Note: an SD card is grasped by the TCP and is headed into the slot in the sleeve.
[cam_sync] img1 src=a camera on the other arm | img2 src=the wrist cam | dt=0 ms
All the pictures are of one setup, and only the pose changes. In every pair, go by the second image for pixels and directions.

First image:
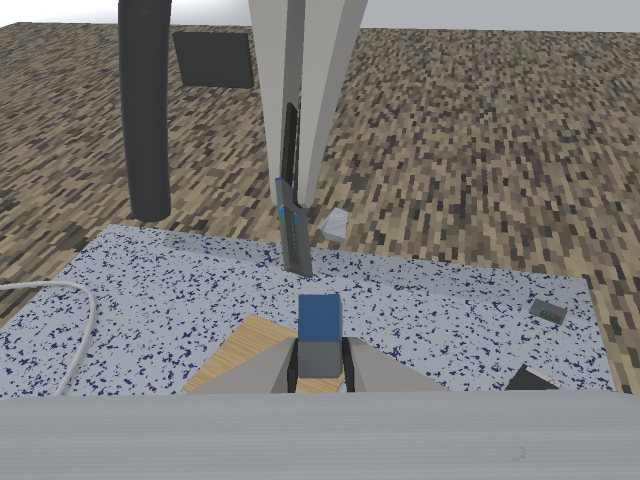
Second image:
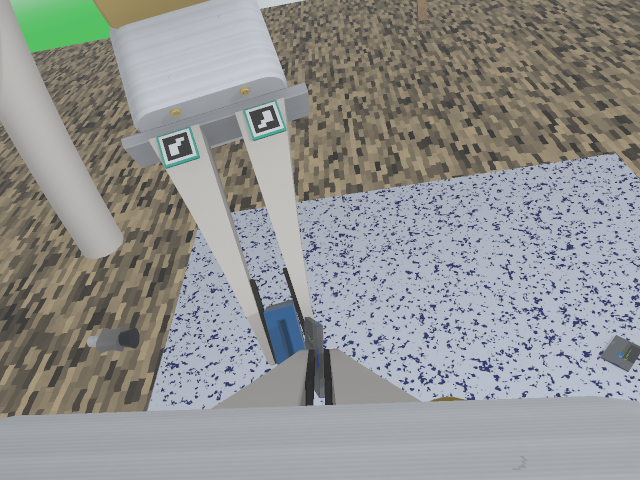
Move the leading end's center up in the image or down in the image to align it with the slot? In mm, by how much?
3 mm down
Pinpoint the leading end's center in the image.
[307, 346]
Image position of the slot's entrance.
[289, 349]

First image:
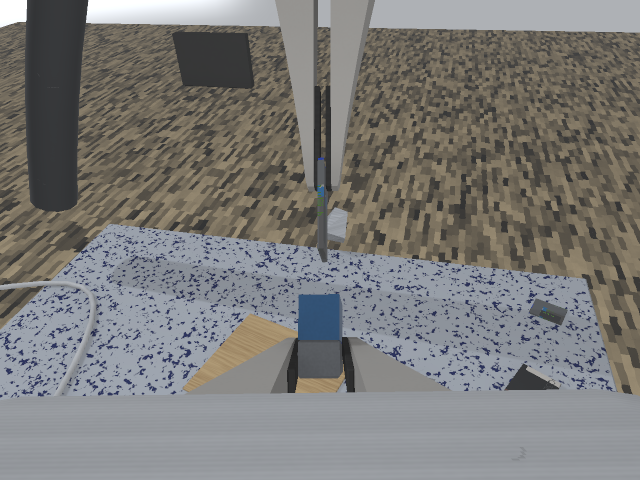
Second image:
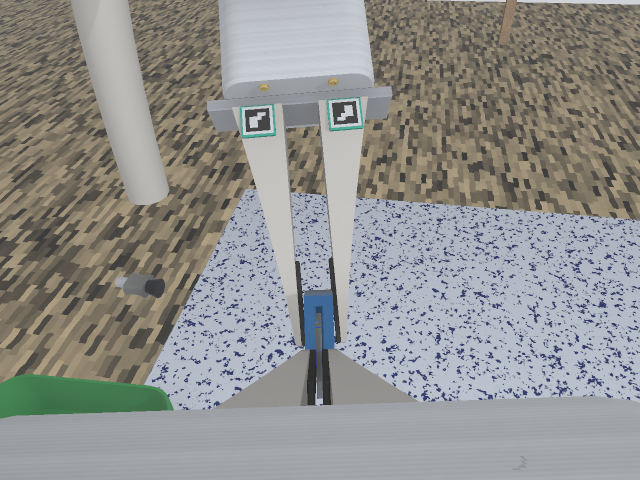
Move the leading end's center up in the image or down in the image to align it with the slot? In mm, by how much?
0 mm
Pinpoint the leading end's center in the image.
[319, 343]
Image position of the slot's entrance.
[319, 335]

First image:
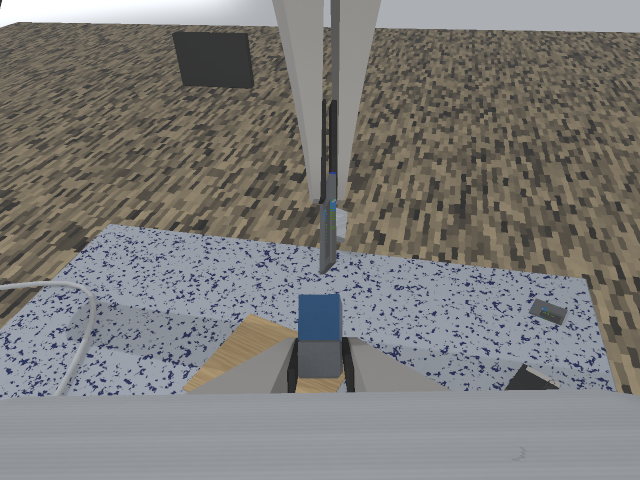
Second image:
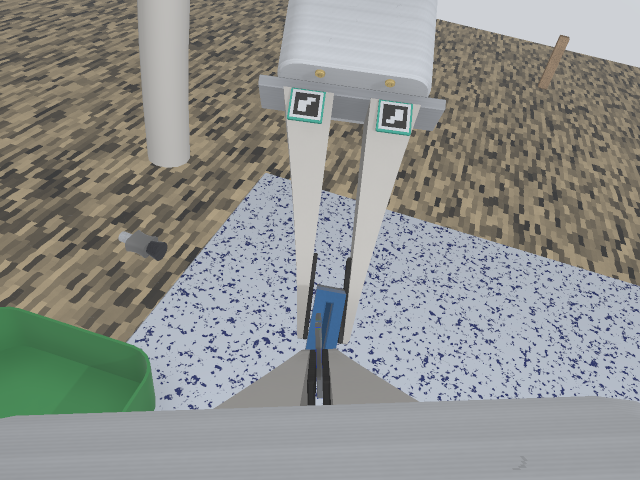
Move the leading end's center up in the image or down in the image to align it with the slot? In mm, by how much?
2 mm up
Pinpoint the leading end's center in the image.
[319, 343]
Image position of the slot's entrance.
[324, 331]

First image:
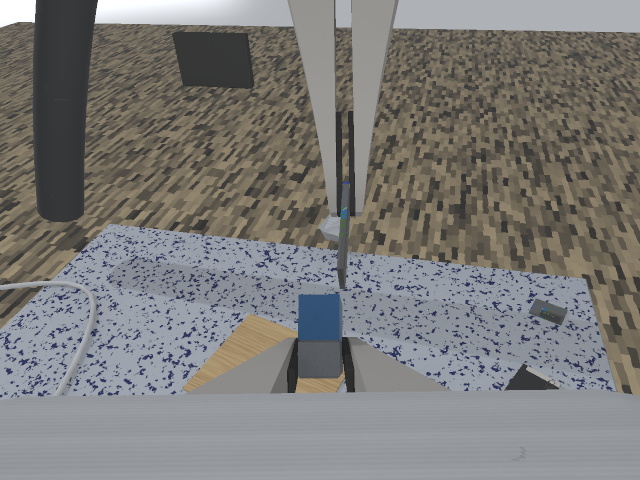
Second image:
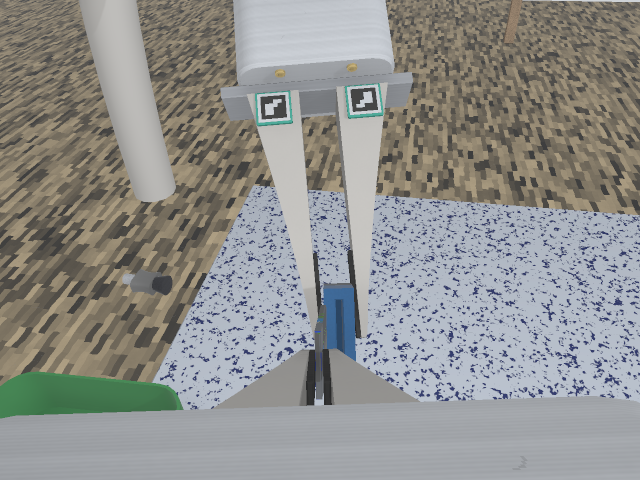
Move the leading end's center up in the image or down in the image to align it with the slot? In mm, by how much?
0 mm
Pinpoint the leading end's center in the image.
[324, 333]
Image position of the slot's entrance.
[339, 330]

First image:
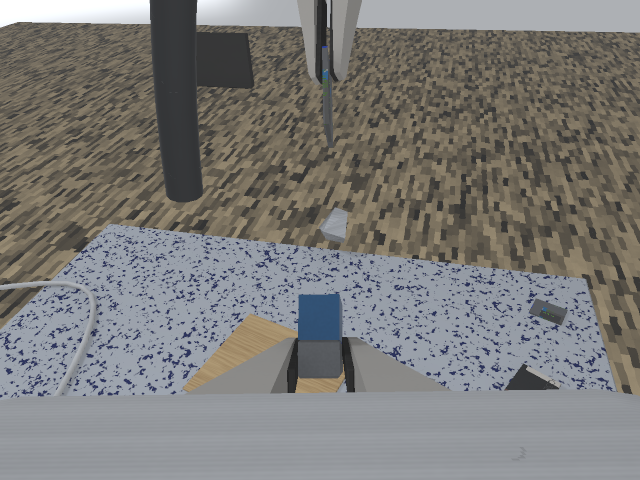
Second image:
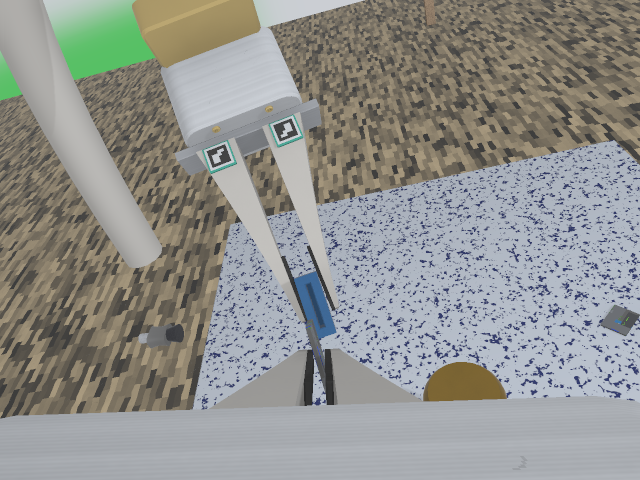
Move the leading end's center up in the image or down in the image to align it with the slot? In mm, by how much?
11 mm up
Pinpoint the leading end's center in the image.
[318, 348]
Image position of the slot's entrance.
[315, 305]
